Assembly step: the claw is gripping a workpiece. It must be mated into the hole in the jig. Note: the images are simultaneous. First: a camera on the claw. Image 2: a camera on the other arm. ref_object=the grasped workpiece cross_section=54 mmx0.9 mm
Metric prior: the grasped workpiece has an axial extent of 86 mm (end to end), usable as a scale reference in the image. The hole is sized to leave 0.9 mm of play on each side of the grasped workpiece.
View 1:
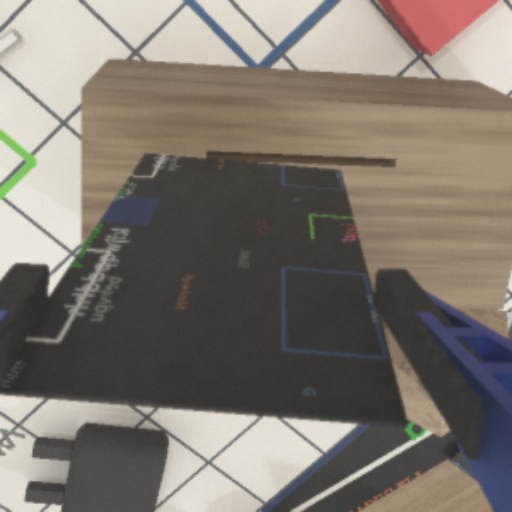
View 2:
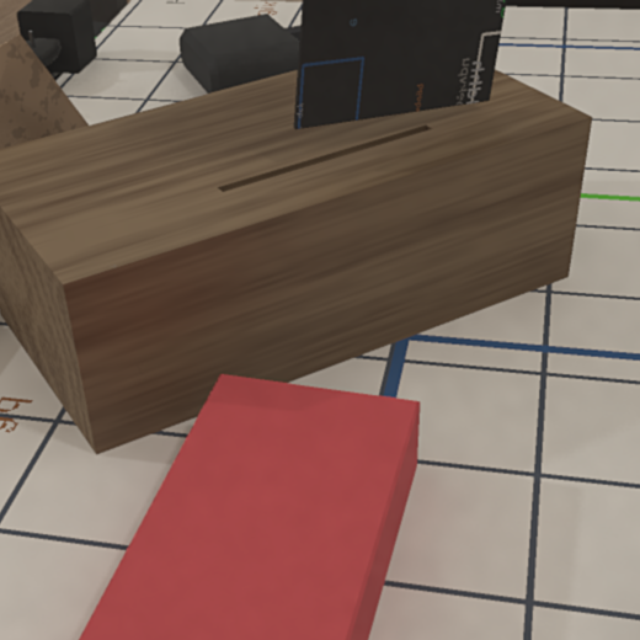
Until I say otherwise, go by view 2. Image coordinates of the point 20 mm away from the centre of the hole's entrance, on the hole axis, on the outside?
(327, 70)

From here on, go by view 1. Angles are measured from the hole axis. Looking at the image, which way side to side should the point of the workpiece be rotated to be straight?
Left

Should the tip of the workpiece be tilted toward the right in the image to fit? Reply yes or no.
no

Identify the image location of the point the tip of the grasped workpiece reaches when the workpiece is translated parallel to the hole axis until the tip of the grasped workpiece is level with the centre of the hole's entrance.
(241, 155)

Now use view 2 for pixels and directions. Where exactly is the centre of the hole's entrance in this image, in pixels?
(328, 157)

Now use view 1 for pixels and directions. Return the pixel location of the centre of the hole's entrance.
(303, 159)

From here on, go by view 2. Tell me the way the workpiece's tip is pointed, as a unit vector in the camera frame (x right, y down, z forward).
[-0.05, 0.81, 0.58]

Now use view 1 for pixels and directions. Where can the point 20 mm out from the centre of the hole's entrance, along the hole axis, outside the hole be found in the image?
(315, 186)

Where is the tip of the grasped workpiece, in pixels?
(243, 162)

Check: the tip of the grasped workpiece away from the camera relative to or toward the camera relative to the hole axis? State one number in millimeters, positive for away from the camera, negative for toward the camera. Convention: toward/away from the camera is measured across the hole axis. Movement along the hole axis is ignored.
-6.9

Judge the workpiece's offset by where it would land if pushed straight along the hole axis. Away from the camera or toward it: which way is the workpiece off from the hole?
toward

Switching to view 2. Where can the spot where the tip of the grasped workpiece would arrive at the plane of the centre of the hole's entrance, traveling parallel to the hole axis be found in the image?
(395, 138)

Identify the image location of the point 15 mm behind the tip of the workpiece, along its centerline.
(403, 47)

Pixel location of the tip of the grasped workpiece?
(395, 114)

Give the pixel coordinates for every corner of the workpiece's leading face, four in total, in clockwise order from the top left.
(298, 127), (482, 100), (484, 102), (300, 129)

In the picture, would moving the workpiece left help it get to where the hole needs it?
Yes

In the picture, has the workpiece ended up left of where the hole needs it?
No
